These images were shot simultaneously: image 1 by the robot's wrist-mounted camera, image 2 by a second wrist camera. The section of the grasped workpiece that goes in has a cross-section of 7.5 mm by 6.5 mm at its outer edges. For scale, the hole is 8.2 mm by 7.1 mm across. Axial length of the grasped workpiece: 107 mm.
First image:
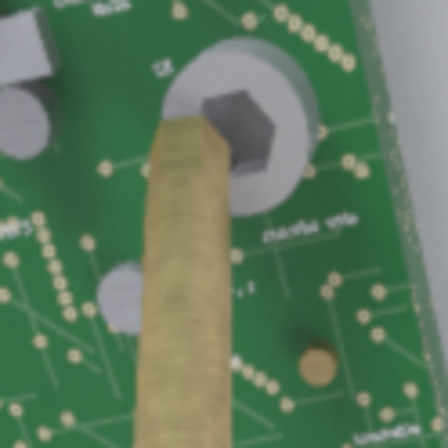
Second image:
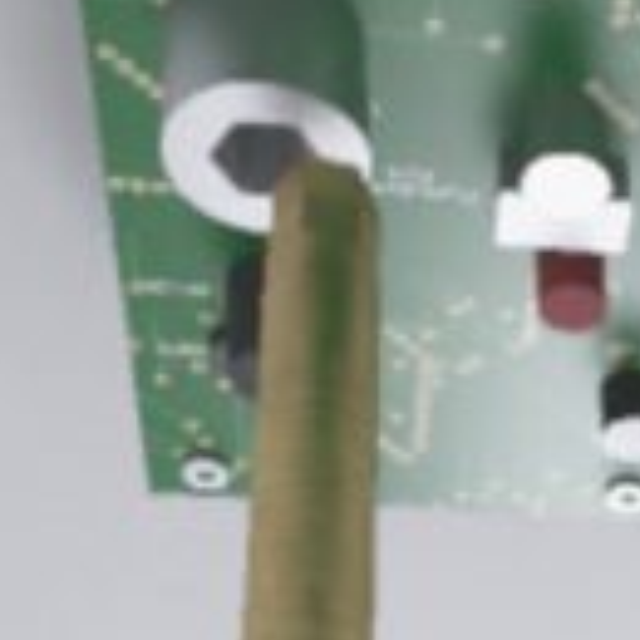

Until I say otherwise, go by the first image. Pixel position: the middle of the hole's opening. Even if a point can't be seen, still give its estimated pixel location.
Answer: x=235, y=135

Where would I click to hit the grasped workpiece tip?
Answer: x=189, y=148

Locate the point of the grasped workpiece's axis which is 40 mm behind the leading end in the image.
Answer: x=183, y=424

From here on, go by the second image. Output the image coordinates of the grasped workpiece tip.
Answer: x=327, y=199

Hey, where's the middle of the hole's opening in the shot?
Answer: x=267, y=160

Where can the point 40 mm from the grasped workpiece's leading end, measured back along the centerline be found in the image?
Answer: x=310, y=577

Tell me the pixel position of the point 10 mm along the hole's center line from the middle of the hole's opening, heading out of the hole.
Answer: x=269, y=287

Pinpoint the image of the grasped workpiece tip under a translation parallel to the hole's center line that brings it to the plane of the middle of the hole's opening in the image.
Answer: x=326, y=167

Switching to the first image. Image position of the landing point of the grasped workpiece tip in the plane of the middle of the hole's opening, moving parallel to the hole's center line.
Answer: x=194, y=143

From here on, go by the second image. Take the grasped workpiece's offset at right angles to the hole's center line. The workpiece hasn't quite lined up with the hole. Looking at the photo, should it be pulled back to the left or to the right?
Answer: It should be pulled back to the left.

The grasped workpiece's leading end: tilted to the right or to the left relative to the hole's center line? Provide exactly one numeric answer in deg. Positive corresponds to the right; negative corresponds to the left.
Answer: 2

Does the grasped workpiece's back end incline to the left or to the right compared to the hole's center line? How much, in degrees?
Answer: left, 2°

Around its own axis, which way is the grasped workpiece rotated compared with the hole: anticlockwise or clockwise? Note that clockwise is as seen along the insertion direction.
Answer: clockwise

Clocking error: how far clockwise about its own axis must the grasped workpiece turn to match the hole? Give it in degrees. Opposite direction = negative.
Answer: -7

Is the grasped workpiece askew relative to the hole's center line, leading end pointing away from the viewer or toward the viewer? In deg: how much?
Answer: away, 21°

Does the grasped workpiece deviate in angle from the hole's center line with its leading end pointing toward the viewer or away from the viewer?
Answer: away

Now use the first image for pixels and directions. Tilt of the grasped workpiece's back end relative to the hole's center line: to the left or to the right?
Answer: right
